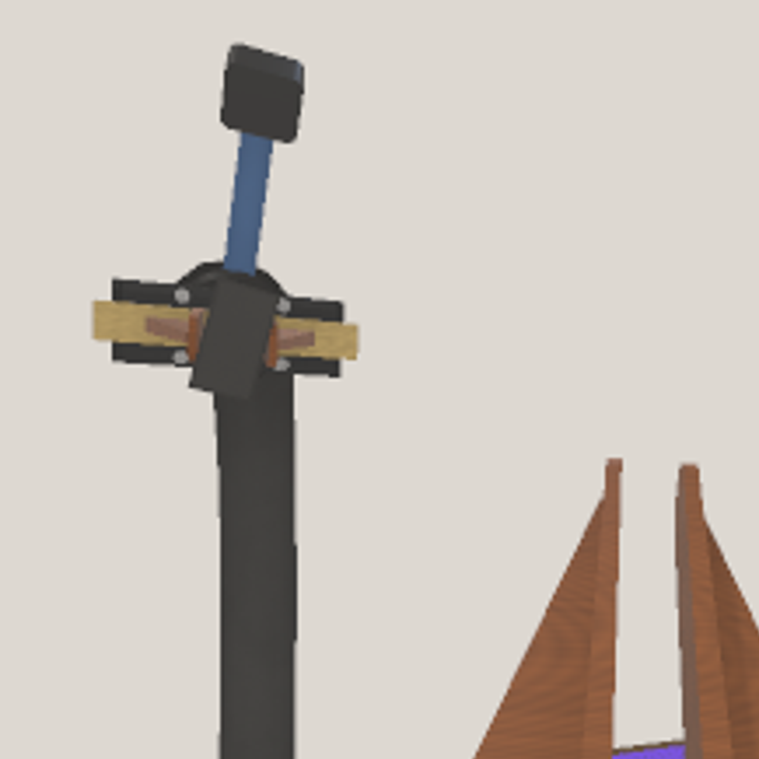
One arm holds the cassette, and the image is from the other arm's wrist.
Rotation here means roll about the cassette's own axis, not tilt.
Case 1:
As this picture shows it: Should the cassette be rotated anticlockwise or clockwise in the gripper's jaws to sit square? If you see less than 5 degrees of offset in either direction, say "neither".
anticlockwise

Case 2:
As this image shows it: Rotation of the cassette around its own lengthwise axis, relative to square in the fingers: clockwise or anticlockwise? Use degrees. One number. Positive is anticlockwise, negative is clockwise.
-13

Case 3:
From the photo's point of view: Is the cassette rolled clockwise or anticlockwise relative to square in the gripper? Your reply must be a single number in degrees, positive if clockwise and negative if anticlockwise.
13
